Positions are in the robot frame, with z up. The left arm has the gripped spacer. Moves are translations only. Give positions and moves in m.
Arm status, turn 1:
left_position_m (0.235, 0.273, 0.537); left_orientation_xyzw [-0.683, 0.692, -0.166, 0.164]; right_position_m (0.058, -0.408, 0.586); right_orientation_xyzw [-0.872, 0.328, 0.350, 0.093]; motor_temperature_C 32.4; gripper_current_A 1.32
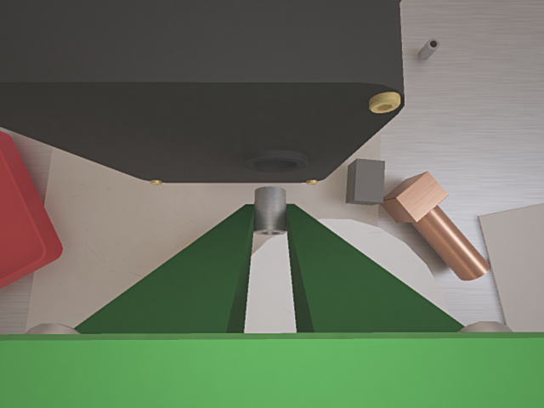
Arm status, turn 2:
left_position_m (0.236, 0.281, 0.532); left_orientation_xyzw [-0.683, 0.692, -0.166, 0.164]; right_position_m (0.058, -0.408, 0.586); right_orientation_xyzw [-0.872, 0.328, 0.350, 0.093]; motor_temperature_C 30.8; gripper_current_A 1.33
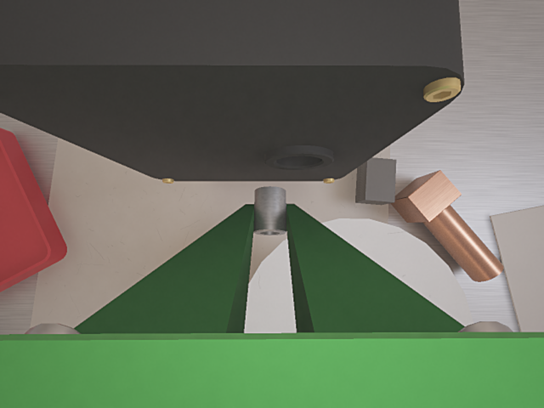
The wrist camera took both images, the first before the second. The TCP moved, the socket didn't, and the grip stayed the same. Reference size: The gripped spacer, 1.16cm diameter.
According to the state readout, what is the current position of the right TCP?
(0.058, -0.408, 0.586)
